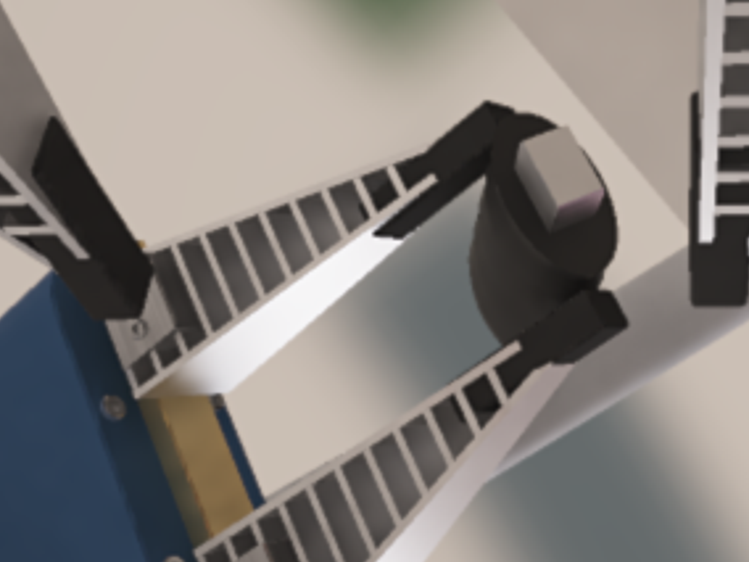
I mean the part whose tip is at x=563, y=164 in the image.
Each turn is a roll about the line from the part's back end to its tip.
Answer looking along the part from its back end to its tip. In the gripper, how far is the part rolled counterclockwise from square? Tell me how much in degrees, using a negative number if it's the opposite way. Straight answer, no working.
-1
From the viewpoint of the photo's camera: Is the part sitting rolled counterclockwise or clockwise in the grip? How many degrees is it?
1 degree counterclockwise
